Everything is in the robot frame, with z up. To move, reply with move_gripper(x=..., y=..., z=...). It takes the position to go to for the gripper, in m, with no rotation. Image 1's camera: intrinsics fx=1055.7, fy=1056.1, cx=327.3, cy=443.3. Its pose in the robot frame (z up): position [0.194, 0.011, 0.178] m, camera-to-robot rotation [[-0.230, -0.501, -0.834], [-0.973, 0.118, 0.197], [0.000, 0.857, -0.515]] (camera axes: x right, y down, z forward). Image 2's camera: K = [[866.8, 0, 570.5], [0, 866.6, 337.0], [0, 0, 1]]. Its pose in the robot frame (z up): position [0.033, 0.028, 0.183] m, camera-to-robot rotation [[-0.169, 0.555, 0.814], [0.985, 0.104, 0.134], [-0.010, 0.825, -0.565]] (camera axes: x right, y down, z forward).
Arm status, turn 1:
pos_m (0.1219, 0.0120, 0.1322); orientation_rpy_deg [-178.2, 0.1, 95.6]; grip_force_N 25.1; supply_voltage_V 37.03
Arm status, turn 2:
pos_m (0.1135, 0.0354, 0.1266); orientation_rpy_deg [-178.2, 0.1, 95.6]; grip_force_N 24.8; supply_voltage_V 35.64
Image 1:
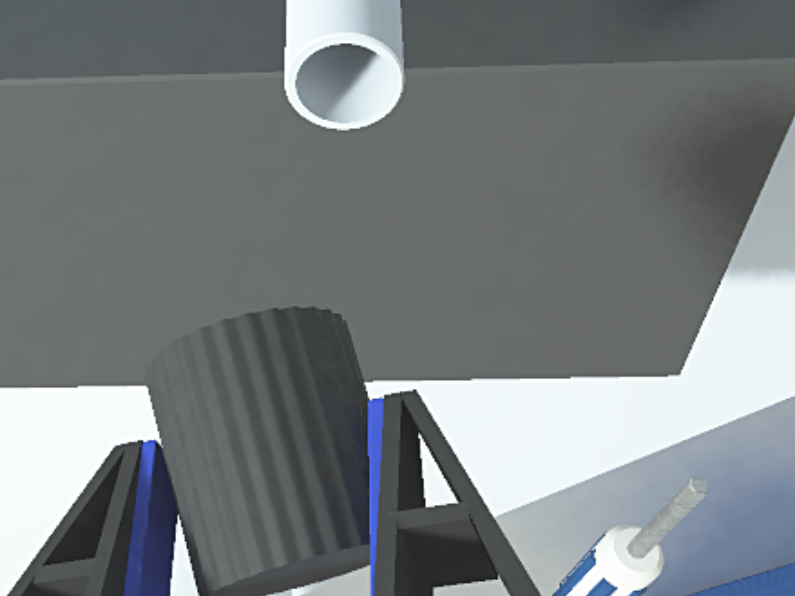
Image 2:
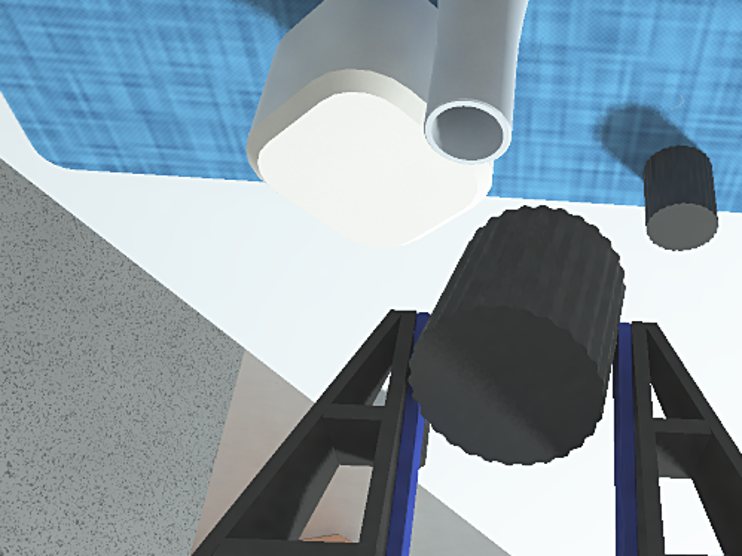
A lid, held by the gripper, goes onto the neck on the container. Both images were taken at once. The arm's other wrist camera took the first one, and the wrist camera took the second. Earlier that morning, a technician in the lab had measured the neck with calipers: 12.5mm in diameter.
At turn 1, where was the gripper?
(0.1219, 0.0120, 0.1322)
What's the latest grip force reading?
24.8 N
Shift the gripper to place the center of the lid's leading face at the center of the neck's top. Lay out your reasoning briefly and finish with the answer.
Now at (0.1135, 0.0354, 0.1266)
Move by (0.0051, -0.0110, -0.0288)
x: 0.1135 + 0.0051 = 0.1186
y: 0.0354 - 0.0110 = 0.0244
z: 0.1266 - 0.0288 = 0.0978
Answer: move_gripper(x=0.1186, y=0.0244, z=0.0978)
